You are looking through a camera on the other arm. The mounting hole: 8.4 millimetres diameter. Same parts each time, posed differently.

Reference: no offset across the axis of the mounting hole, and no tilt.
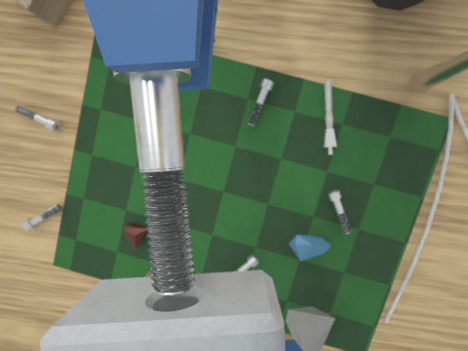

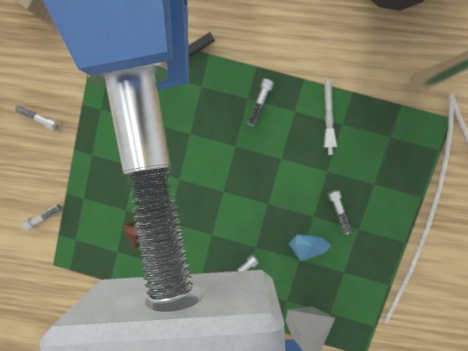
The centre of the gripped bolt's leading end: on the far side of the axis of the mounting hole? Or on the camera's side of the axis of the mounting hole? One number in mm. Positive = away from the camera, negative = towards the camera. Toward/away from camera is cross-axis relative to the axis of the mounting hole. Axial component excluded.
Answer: -3.4
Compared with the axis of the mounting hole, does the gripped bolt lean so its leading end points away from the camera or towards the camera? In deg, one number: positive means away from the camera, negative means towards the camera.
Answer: -5
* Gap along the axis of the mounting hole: 2.2 mm

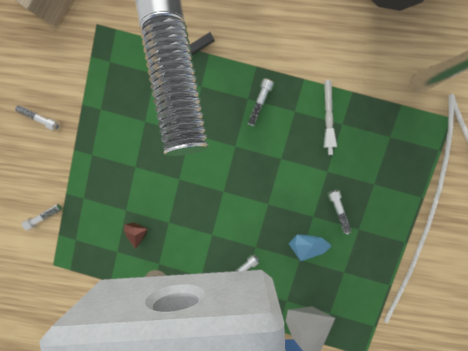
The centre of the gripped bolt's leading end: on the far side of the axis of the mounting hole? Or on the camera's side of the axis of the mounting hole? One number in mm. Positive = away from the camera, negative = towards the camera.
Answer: -1.1
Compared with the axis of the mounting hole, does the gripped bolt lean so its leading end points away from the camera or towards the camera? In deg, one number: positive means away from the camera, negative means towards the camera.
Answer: -10
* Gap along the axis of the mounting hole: 26.5 mm

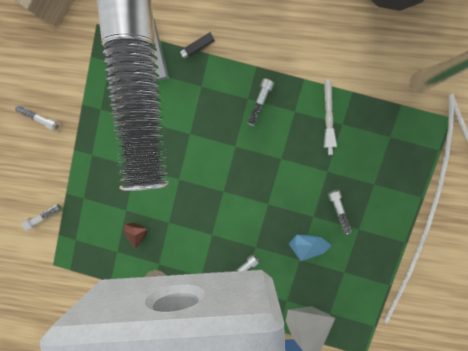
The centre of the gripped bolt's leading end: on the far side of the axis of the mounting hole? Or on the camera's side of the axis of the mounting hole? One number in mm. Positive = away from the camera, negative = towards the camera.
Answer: -3.3
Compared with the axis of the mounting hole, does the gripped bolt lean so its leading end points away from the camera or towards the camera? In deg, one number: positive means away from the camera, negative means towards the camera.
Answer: 0
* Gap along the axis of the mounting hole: 21.1 mm

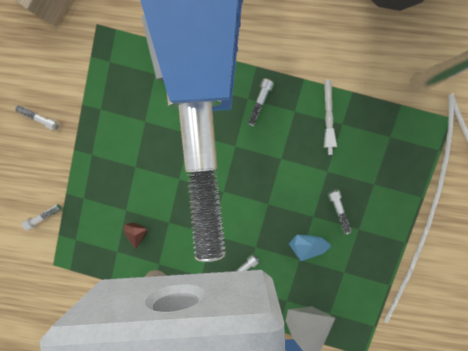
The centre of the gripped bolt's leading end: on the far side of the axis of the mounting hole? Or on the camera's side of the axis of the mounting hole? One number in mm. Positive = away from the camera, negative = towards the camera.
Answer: 19.7
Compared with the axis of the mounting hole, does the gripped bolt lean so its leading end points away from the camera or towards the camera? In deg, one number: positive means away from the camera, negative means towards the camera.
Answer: -1
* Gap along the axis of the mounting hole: 0.2 mm

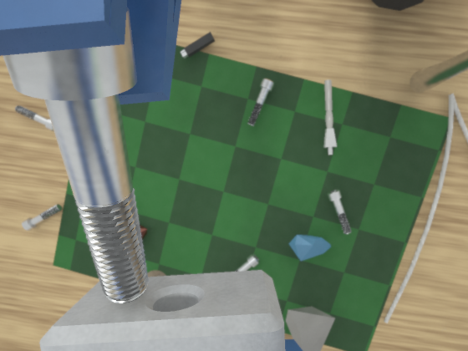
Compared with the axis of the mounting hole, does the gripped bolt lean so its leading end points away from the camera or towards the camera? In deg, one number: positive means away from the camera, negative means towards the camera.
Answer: 30
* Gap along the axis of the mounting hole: 2.9 mm

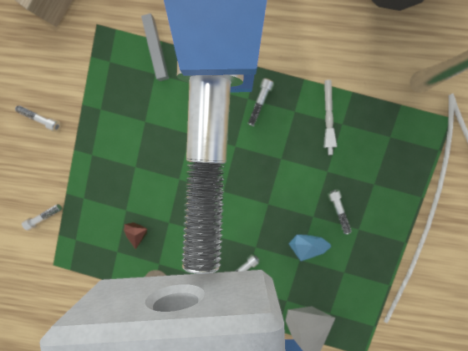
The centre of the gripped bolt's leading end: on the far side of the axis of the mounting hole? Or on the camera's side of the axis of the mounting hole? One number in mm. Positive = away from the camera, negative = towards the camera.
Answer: 5.9
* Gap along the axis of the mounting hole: 2.8 mm

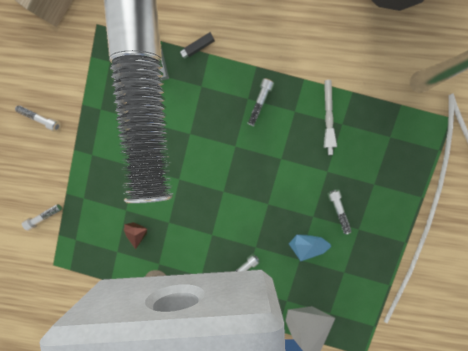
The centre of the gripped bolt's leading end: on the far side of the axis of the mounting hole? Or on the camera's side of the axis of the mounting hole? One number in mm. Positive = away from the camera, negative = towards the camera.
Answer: -3.5
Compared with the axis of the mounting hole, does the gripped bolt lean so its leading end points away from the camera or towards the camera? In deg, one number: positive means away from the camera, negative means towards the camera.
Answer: -2
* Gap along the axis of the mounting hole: 19.0 mm
